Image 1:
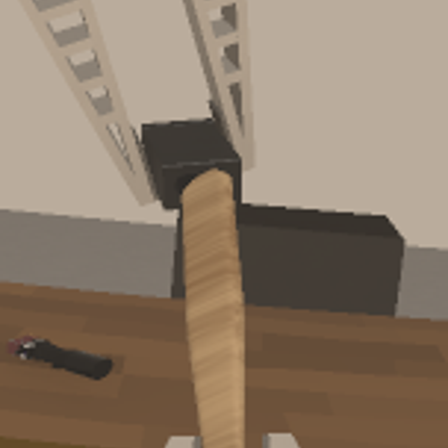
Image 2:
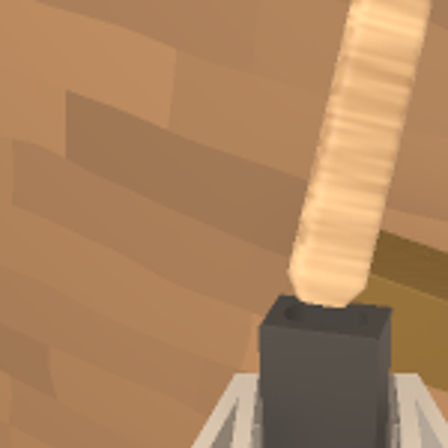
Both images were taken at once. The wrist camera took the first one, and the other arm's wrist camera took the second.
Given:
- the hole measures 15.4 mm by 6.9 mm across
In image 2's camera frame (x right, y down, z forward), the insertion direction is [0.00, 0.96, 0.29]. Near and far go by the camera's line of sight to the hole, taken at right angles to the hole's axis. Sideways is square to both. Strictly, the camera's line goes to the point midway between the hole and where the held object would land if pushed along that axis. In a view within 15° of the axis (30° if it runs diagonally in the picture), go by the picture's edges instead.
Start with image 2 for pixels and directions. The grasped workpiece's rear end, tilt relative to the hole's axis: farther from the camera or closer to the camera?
farther
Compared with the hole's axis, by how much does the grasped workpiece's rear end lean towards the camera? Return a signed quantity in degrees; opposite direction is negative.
-15.7
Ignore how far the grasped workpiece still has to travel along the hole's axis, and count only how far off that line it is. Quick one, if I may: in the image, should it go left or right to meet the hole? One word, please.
right
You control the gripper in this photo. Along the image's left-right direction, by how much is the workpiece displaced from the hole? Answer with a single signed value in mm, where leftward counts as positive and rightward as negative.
+0.8 mm
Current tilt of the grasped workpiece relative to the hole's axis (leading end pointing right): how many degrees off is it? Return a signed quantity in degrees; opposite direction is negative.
-13.2
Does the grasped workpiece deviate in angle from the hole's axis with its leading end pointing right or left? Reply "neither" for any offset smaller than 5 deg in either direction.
left
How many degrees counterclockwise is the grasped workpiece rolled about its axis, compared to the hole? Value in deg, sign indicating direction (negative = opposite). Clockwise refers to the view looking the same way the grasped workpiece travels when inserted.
31.9
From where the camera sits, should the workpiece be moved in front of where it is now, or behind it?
behind
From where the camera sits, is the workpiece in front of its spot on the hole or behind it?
in front
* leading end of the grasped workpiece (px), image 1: (206, 178)
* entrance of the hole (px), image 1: (203, 185)
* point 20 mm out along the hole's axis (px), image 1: (218, 211)
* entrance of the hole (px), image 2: (326, 315)
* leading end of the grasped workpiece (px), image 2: (321, 303)
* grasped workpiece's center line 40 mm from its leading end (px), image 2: (375, 74)
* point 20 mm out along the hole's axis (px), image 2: (326, 210)
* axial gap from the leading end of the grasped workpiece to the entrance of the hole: 4.1 mm
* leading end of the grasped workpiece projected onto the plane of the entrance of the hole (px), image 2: (321, 323)
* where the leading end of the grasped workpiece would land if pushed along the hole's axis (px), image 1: (202, 173)
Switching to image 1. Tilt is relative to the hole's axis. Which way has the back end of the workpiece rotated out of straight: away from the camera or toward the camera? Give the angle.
Away from the camera, 12.4°
